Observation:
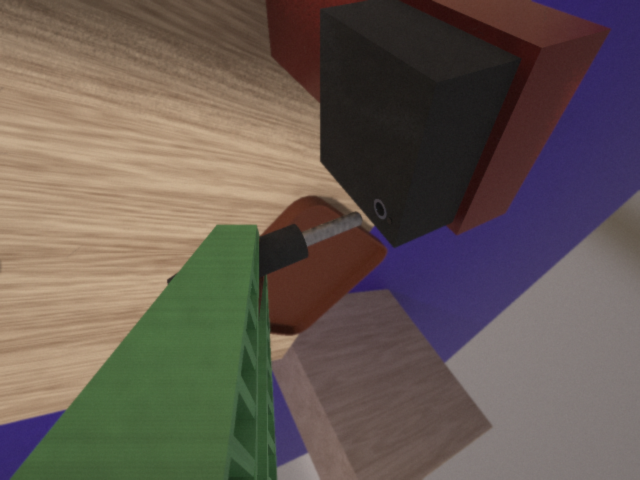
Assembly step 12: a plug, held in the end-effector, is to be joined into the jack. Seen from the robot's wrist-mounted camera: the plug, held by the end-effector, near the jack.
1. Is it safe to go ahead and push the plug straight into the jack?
Yes. It's lined up and straight, so push it straight in.
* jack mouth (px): (380, 209)
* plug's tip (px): (359, 217)
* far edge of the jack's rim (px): (376, 210)
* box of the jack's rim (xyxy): [375, 201, 384, 216]
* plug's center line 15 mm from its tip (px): (310, 236)
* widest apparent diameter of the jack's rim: 15 px
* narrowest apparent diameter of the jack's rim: 7 px
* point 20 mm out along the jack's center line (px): (316, 234)
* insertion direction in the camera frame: [0.88, -0.36, 0.30]
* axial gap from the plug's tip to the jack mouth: 6.6 mm
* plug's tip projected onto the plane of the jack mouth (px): (380, 209)
